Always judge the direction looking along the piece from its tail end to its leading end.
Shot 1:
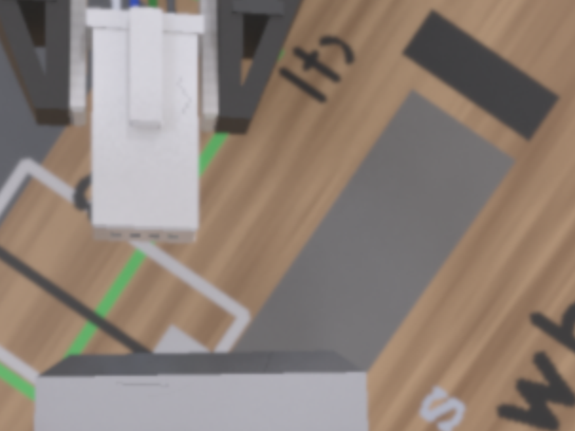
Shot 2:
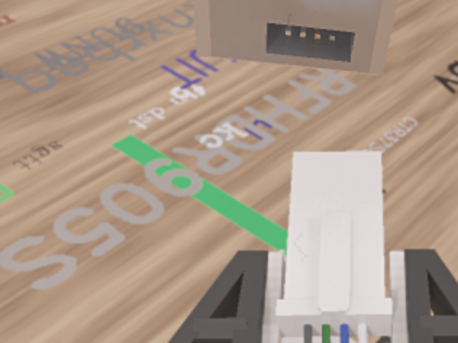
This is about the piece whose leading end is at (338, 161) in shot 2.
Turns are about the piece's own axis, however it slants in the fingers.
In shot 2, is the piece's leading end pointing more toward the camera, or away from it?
Away
